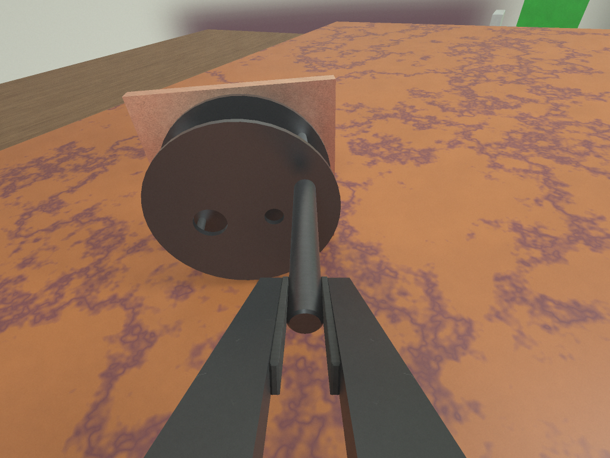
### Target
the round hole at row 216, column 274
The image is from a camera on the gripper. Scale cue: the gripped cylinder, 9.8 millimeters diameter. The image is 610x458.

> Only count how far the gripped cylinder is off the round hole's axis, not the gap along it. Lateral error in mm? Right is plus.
16.0 mm

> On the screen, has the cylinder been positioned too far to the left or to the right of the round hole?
It has been positioned too far to the right.

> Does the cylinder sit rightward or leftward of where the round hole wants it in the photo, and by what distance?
Rightward, 16.0 mm

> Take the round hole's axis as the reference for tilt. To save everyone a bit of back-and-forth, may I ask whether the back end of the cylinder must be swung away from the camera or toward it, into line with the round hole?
Away

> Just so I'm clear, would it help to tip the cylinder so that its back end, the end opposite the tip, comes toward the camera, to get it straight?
No

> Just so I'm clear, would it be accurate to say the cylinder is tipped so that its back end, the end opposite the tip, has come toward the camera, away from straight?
Yes

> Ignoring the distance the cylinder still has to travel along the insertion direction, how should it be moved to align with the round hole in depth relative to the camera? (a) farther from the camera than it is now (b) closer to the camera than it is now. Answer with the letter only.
a

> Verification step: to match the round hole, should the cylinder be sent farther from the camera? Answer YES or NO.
YES

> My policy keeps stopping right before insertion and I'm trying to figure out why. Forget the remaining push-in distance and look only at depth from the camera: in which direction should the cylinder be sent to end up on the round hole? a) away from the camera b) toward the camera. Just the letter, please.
a

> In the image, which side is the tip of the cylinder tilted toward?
Right

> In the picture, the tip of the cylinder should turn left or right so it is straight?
left
